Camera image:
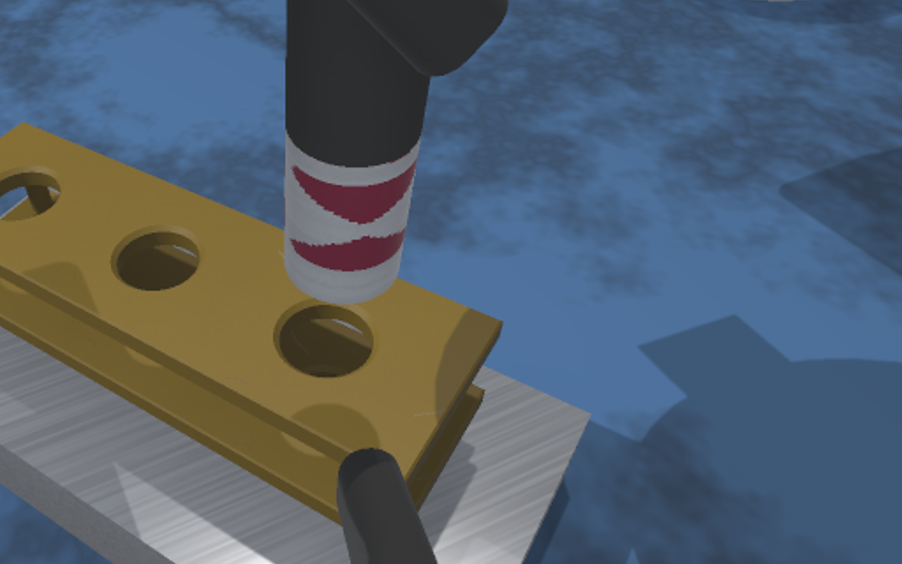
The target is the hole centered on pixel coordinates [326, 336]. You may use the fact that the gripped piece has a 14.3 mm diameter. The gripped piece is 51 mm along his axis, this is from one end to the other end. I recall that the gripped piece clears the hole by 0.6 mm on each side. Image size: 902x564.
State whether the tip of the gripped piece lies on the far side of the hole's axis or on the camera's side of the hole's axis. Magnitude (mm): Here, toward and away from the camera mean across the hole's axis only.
13.1 mm to the camera's side
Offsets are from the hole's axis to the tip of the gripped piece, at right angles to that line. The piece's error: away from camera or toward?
Toward the camera.
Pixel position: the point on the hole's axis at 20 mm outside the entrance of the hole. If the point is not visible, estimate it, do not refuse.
(328,247)
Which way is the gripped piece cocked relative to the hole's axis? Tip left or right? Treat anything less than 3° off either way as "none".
none
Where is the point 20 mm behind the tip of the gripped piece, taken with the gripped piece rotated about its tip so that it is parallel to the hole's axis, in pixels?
(347,130)
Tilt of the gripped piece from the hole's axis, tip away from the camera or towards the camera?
away
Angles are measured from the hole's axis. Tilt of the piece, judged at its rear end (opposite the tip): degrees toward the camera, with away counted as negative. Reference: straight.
2.3°
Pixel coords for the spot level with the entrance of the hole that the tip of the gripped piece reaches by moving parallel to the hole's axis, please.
(334,402)
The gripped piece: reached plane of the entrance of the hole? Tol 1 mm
no
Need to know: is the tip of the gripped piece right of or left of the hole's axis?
right
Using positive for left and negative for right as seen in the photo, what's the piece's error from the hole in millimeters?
-1.7 mm
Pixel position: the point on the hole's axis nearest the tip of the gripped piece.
(330,194)
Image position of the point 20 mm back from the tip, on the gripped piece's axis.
(352,135)
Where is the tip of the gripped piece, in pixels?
(341,262)
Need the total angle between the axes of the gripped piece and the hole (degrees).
2.7
